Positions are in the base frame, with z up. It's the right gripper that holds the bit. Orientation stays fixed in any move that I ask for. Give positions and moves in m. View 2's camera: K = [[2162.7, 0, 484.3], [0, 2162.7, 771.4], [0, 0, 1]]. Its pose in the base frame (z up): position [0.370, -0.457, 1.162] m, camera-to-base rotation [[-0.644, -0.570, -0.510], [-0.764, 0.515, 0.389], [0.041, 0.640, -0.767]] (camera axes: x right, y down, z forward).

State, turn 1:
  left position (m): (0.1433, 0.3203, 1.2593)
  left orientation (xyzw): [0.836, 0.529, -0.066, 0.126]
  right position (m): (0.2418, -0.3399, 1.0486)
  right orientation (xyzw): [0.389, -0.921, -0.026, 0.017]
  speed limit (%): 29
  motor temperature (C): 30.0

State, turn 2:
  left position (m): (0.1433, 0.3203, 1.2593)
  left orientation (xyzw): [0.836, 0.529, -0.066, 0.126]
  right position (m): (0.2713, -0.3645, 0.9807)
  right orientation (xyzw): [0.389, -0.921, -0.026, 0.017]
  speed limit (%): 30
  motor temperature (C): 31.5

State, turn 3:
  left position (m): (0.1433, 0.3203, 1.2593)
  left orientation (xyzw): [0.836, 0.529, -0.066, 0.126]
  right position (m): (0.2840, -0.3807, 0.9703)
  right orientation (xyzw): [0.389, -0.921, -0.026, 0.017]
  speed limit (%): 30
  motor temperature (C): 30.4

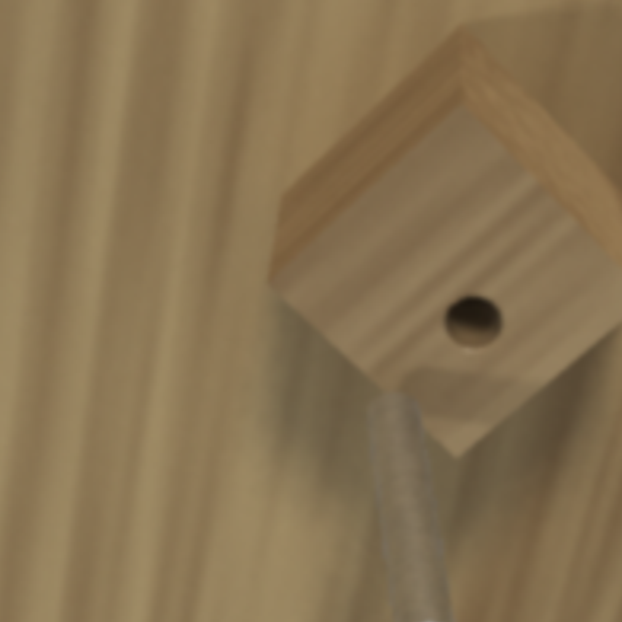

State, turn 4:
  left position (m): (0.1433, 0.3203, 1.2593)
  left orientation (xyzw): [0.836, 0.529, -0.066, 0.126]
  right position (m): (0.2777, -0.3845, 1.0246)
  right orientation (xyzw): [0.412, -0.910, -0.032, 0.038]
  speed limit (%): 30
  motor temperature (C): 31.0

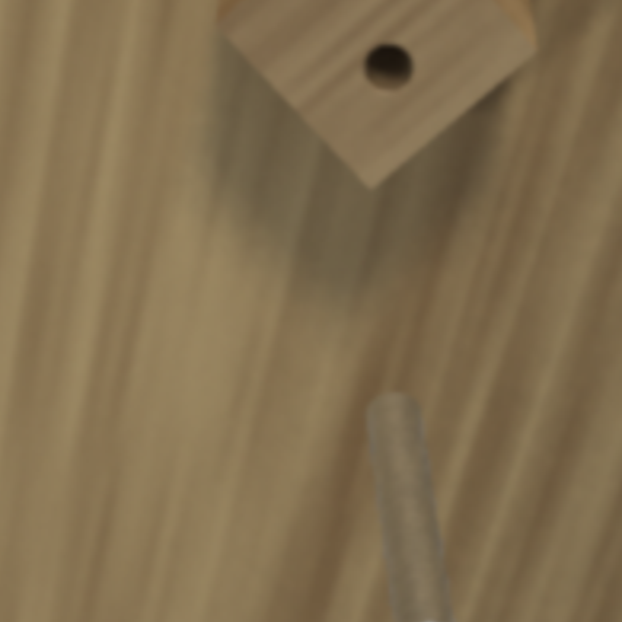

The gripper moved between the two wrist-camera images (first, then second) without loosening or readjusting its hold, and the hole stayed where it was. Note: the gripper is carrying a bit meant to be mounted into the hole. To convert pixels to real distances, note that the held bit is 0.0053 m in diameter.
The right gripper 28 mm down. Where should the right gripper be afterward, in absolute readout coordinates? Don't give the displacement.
(0.2777, -0.3845, 0.9966)
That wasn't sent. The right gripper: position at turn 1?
(0.2418, -0.3399, 1.0486)
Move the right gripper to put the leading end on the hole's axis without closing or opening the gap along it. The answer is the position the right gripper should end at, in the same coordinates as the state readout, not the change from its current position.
(0.2860, -0.3919, 1.0246)
